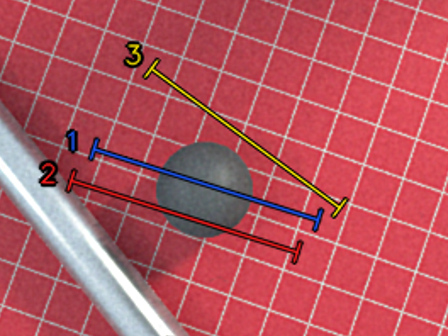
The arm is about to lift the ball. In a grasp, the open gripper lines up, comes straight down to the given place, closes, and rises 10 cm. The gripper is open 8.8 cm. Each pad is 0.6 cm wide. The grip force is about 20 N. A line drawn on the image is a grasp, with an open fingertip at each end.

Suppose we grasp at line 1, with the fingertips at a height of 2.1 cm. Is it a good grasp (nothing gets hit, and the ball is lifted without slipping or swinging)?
Yes.
